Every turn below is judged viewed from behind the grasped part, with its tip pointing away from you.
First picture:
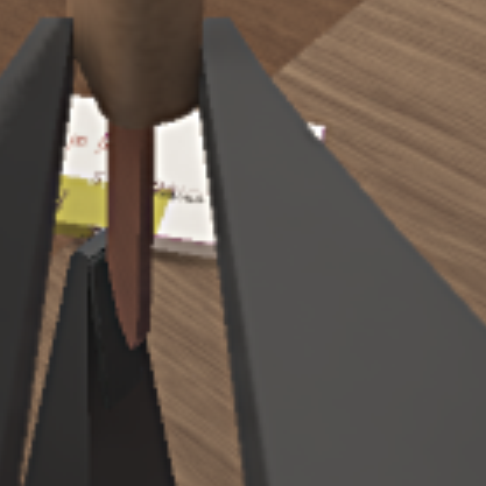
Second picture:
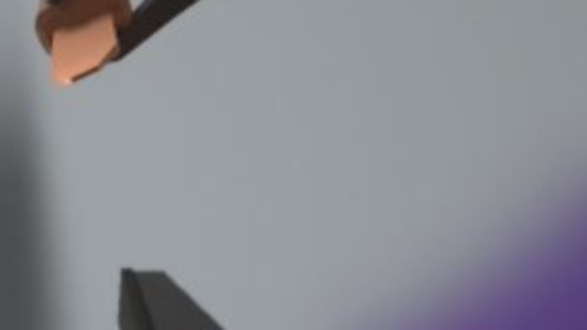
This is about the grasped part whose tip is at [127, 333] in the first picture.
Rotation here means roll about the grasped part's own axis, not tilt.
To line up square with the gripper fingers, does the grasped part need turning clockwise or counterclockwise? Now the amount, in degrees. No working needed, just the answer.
Clockwise, 19 deg
